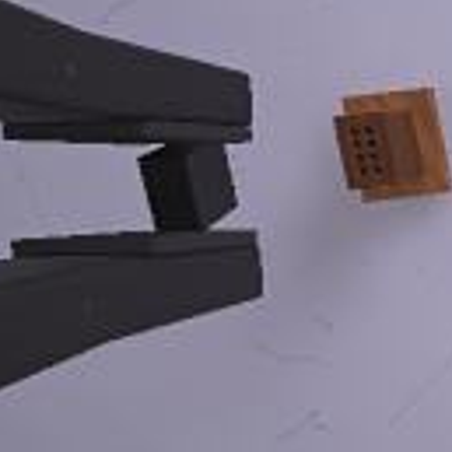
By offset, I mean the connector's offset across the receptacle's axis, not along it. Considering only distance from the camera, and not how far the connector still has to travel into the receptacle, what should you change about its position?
Move it closer to the camera

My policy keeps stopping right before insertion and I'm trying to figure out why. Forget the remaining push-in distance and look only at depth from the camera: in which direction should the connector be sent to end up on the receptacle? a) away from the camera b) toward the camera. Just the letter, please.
b

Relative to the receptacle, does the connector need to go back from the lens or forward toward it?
Forward toward the lens, 9 mm.

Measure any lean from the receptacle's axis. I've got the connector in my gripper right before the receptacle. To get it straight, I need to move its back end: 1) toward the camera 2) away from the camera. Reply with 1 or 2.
2

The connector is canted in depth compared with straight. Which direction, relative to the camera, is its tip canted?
Away from the camera

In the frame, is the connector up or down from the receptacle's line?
It's up from the line in the frame.

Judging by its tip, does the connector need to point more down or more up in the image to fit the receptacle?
down
